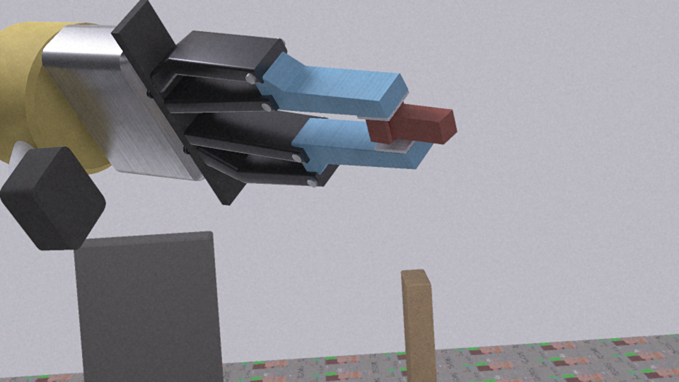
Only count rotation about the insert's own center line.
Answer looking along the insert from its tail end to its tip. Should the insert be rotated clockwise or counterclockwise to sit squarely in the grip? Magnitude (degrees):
14° clockwise
